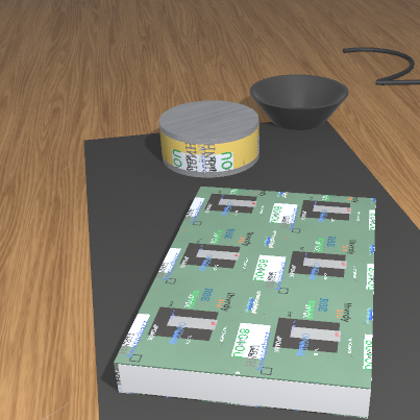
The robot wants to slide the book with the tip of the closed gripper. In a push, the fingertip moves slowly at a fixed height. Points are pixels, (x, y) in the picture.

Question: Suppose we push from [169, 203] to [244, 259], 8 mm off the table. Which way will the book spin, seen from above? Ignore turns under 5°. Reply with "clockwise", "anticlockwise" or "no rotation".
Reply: clockwise
